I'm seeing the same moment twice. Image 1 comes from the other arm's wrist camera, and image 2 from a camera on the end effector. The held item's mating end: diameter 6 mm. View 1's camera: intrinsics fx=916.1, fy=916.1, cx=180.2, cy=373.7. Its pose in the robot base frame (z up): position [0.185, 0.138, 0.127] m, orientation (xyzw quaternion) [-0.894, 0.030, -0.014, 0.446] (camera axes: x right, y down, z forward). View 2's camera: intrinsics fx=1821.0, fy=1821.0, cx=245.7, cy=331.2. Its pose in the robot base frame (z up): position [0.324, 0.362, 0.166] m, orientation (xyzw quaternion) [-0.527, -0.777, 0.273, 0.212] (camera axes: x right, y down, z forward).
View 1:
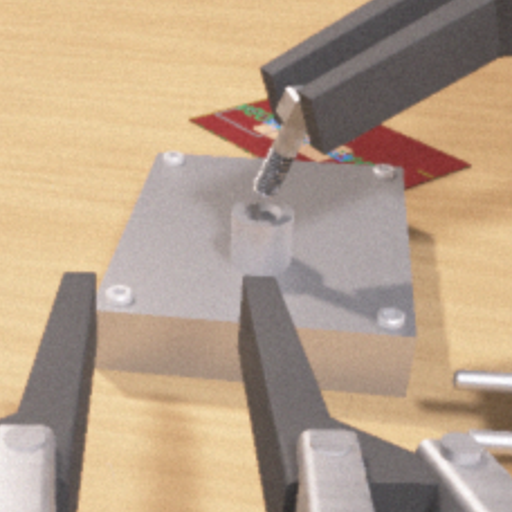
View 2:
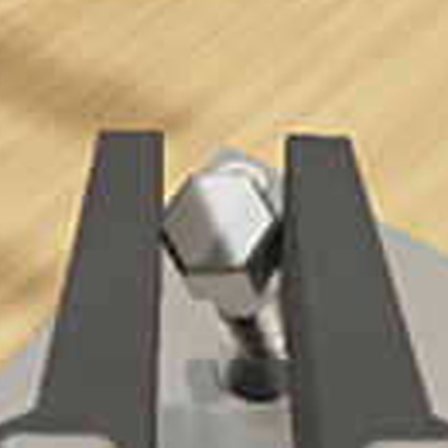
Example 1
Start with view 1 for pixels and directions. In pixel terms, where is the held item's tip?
[264, 191]
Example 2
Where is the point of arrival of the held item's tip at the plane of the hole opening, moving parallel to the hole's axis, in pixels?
[263, 212]
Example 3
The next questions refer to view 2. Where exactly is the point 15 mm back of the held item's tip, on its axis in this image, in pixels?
[234, 266]
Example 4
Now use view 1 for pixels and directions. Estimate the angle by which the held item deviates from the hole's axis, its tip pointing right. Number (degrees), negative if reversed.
-21
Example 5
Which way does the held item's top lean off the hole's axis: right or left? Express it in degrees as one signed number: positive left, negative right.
-21
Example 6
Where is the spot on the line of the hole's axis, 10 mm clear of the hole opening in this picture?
[265, 172]
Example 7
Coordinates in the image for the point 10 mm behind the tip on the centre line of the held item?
[282, 153]
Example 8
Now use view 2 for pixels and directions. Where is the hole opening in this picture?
[258, 368]
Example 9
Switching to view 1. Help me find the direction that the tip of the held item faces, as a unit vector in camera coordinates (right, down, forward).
[-0.35, 0.71, 0.61]
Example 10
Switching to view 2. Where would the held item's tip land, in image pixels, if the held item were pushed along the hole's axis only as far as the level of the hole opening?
[258, 368]
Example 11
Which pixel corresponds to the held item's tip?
[260, 333]
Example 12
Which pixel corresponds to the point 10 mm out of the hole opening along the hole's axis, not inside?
[263, 300]
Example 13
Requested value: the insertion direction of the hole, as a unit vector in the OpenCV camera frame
[-0.04, 0.65, 0.76]
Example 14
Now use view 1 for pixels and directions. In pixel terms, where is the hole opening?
[262, 212]
